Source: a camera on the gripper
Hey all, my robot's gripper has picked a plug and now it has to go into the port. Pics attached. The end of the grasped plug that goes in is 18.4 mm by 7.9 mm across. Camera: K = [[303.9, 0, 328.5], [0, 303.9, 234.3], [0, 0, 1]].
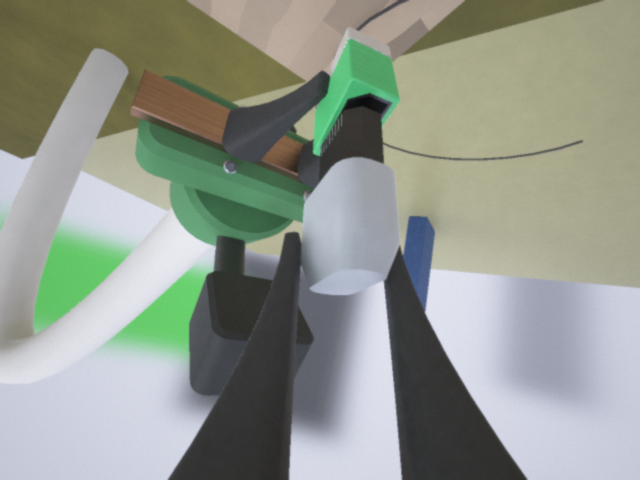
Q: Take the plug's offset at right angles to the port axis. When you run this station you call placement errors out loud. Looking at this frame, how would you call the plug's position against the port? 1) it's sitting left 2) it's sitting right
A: 1
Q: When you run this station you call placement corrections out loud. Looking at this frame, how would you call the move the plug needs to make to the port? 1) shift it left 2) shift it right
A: 2
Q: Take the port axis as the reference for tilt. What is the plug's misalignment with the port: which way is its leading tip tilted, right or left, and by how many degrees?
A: Right, 2 degrees
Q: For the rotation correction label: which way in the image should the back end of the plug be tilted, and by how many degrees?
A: Right, 2°
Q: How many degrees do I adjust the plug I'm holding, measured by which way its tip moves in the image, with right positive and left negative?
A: -2°
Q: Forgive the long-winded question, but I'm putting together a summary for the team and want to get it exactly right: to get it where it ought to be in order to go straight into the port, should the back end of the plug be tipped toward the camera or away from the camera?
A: Toward
